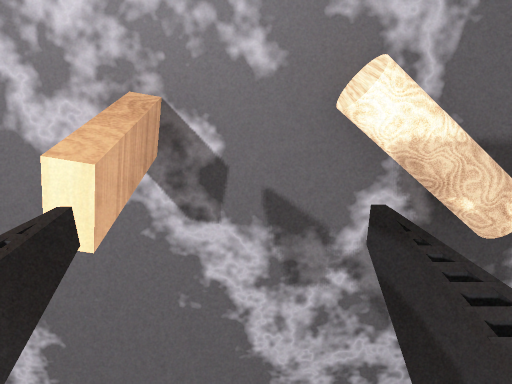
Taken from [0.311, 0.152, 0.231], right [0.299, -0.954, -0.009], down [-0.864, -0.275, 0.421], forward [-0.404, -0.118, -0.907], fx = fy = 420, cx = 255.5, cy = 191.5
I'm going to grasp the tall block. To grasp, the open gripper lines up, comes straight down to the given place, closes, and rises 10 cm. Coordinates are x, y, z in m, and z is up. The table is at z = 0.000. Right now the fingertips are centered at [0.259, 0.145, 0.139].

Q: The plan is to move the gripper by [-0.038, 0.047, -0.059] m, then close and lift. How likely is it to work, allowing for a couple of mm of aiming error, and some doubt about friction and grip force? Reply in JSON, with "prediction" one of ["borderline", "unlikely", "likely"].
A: {"prediction": "likely"}

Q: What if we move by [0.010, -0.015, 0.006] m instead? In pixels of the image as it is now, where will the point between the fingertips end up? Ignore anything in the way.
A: [293, 220]

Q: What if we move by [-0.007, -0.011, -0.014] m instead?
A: [254, 231]

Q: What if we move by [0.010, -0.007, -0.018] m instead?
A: [259, 170]

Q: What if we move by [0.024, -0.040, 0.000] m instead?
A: [409, 186]
